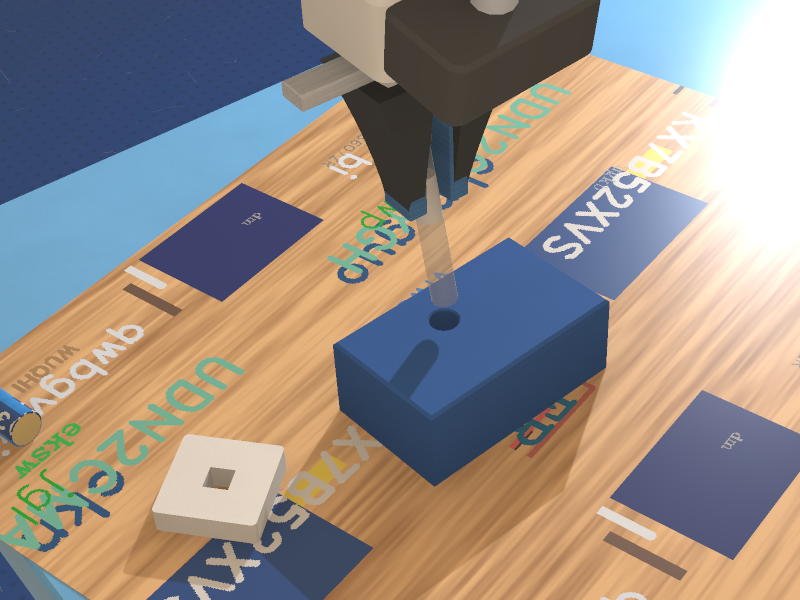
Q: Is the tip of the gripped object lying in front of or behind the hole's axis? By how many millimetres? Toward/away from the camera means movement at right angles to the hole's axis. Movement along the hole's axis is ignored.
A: behind, 0.4 mm
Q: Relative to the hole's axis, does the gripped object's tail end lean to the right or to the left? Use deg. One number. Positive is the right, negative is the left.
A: -7
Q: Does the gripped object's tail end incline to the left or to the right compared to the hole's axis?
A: left
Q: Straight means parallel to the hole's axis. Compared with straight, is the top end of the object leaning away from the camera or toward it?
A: Away
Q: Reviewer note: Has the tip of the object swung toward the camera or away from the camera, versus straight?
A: The tip has swung 10° toward the camera.
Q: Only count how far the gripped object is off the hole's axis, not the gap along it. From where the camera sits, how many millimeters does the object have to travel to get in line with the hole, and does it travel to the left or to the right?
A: 0.7 mm, to the left
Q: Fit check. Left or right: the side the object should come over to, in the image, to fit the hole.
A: Left
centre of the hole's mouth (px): x=443, y=319
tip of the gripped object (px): x=445, y=300
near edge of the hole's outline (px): x=444, y=329
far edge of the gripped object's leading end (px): x=445, y=294
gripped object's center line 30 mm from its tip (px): x=431, y=227
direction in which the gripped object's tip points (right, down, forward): [0.18, 0.84, 0.51]
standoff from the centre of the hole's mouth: 8.7 mm
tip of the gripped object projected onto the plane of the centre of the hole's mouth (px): x=445, y=318
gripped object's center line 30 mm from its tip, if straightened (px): x=442, y=234
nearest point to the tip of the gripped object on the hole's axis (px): x=443, y=301
